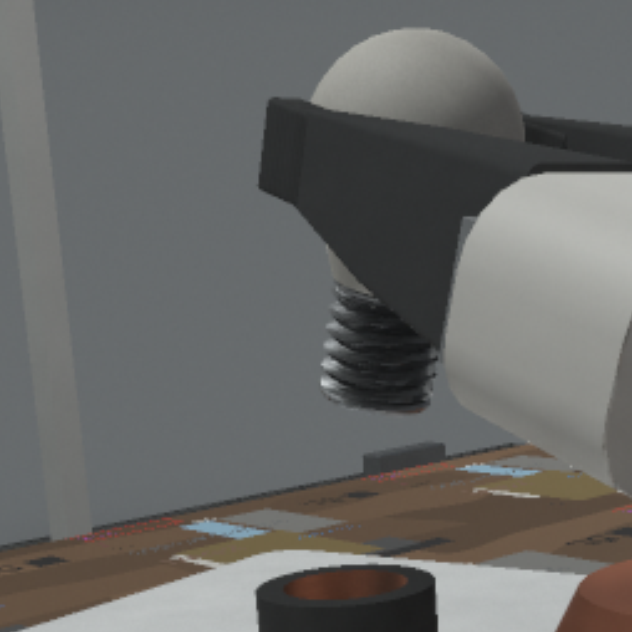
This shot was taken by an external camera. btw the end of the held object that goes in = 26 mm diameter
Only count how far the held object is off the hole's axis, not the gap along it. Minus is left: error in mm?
9.4 mm
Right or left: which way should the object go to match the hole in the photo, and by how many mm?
Left, 9.4 mm
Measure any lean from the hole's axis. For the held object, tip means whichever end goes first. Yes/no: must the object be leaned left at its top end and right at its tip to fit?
yes
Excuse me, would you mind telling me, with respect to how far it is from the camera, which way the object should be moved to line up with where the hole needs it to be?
Nearer the camera
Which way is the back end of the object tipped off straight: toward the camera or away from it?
The back end is tipped toward the camera.
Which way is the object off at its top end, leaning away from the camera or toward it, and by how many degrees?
Toward the camera, 13°
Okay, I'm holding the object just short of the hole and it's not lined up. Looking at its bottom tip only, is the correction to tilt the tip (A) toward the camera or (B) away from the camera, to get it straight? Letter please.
A
